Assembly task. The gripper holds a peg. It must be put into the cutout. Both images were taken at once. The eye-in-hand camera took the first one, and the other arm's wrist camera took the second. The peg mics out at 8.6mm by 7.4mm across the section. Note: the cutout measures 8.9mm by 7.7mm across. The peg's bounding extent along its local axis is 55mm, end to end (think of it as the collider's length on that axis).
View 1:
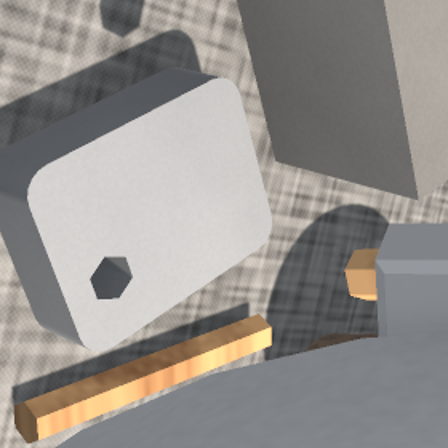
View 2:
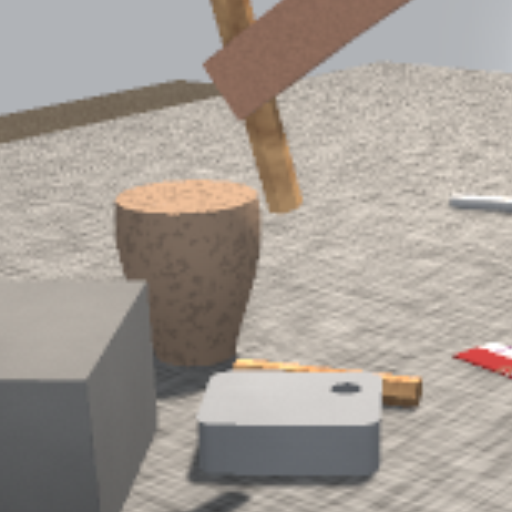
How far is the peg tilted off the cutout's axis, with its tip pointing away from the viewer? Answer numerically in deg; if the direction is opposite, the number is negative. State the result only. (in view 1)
-2.3

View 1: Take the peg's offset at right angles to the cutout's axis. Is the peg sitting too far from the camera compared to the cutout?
Yes

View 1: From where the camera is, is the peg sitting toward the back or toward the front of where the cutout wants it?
back

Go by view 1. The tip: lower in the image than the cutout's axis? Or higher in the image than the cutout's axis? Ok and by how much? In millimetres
Higher, 14.7 mm

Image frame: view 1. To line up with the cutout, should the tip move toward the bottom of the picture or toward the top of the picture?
Down

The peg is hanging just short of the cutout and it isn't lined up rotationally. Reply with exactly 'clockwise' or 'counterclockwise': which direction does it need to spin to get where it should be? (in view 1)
counterclockwise

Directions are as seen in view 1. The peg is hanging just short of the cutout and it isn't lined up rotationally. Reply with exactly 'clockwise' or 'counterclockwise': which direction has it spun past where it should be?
clockwise

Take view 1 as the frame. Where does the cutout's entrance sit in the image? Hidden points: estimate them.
(111, 278)

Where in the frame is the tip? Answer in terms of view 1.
(360, 274)

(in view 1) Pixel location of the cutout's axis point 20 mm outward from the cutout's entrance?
(184, 307)

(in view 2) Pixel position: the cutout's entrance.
(346, 388)

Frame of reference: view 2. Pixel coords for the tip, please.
(286, 206)

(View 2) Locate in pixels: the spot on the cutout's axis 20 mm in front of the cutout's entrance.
(346, 314)

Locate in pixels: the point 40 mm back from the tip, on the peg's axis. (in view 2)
(240, 38)

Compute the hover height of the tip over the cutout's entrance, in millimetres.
48.9 mm

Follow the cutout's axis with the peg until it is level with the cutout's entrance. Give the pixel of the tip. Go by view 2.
(290, 397)

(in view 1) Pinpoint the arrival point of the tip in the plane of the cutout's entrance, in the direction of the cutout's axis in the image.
(165, 209)

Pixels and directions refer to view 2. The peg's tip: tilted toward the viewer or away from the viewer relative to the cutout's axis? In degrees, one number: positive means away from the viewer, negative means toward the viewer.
8.5
